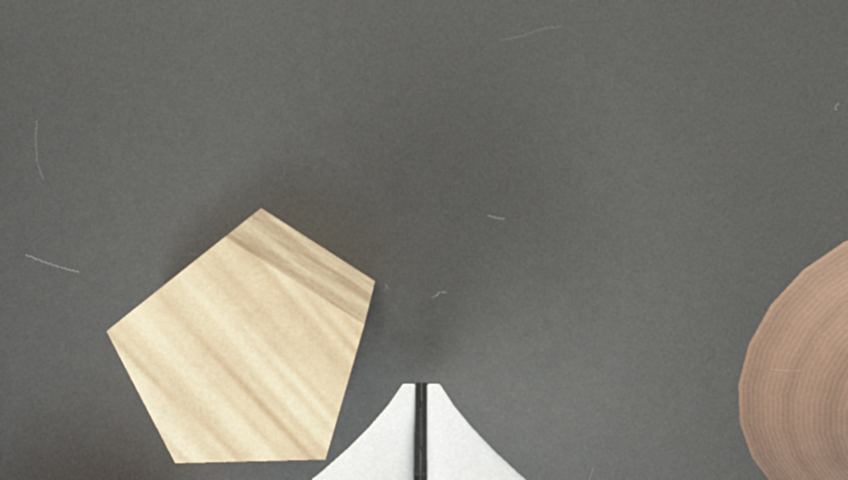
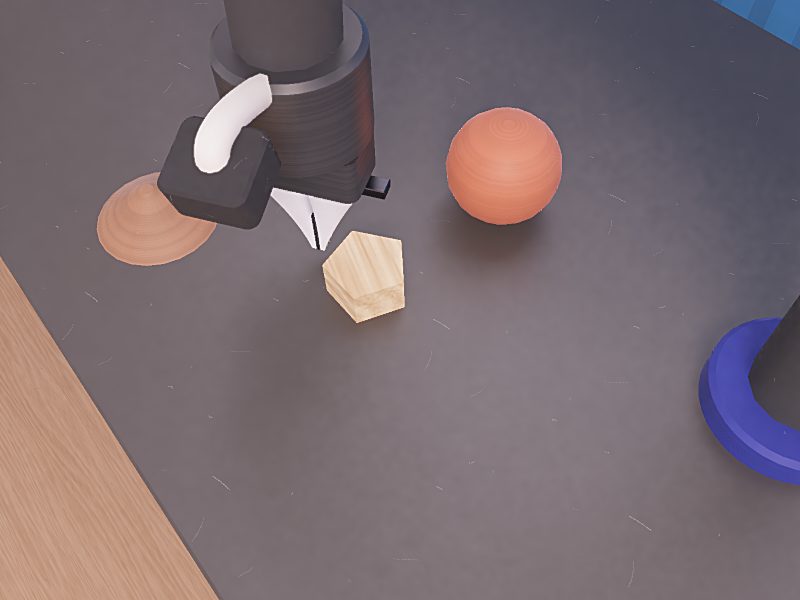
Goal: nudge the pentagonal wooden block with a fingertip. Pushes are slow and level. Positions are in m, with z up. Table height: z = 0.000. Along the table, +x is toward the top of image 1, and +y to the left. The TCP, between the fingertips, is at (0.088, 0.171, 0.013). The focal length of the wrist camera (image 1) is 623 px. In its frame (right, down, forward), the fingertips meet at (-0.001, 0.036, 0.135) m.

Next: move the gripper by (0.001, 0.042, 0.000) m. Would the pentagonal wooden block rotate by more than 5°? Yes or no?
Yes

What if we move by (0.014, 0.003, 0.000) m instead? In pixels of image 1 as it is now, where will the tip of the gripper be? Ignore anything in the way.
(408, 344)
